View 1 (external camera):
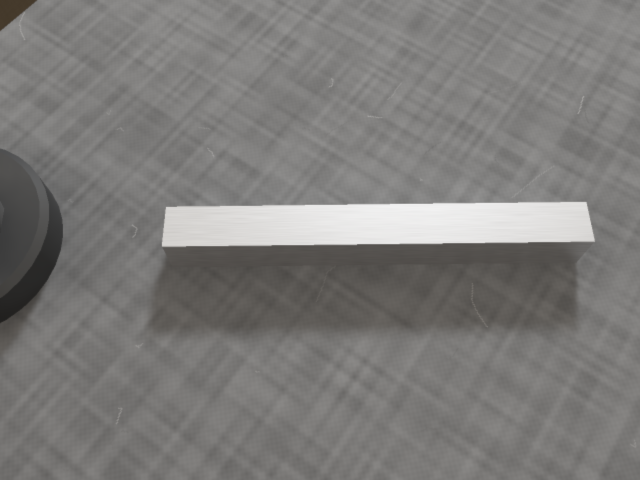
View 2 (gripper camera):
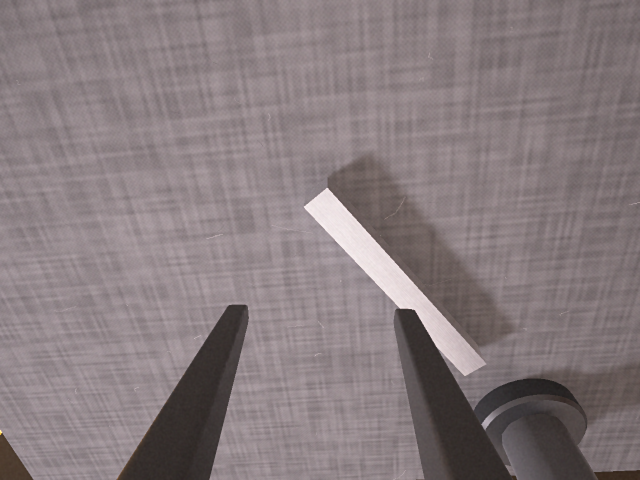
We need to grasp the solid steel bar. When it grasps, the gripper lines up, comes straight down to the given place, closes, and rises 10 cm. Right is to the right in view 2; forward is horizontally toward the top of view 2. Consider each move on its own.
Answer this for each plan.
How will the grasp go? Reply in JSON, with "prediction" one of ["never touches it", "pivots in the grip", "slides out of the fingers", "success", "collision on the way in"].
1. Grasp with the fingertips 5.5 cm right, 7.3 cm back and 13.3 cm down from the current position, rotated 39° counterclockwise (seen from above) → {"prediction": "success"}
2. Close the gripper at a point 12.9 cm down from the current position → {"prediction": "slides out of the fingers"}
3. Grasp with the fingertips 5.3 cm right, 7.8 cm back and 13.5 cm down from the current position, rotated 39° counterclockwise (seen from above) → {"prediction": "success"}
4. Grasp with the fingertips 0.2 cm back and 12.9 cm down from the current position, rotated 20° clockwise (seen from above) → {"prediction": "slides out of the fingers"}
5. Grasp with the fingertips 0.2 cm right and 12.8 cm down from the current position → {"prediction": "slides out of the fingers"}
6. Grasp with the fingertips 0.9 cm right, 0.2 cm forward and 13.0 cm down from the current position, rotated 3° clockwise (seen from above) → {"prediction": "slides out of the fingers"}
